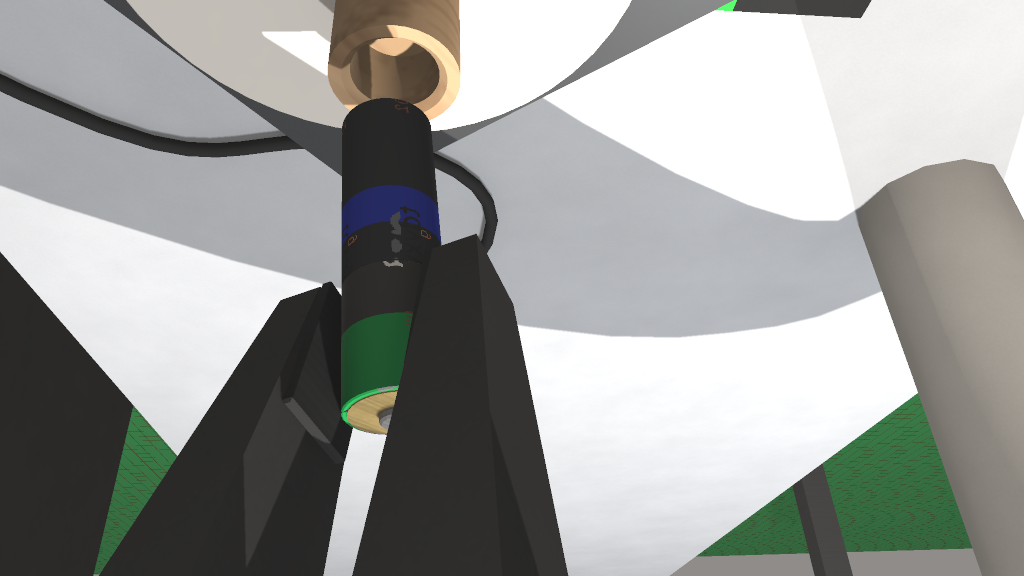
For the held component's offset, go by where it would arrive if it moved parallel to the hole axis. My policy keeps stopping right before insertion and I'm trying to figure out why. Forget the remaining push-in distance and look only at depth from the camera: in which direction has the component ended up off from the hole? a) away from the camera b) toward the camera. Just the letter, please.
b

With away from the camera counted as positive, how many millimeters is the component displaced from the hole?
-2 mm

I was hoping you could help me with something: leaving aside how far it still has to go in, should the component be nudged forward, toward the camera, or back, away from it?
back

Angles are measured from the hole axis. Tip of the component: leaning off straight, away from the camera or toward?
Away

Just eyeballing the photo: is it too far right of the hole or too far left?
It's too far left.

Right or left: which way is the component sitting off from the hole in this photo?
left

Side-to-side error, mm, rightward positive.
-1 mm

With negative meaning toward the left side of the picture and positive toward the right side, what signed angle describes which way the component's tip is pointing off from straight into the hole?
-4°
